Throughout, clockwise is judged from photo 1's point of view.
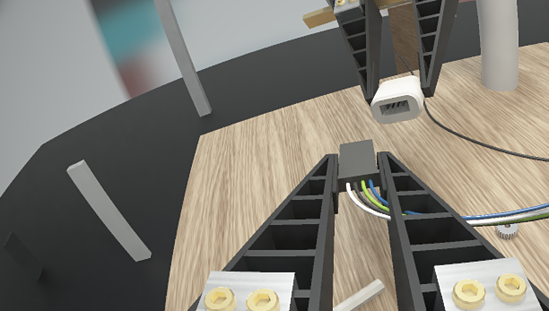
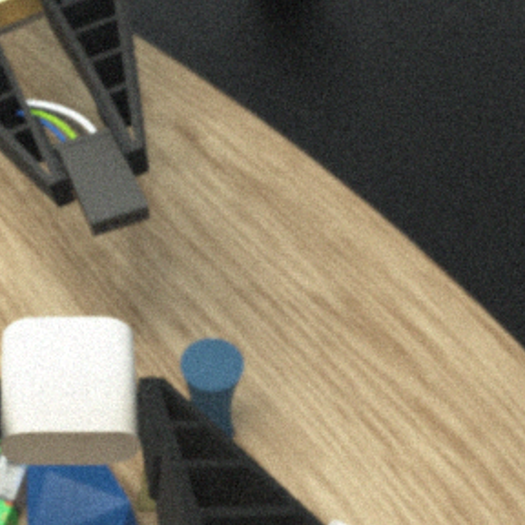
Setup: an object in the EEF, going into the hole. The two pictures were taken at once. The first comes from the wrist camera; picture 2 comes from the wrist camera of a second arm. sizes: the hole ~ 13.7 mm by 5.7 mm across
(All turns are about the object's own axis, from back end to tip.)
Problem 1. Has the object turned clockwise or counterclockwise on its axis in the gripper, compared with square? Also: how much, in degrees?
counterclockwise, 7 deg
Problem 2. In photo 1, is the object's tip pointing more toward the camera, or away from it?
away
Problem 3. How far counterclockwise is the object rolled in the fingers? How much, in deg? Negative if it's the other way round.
7
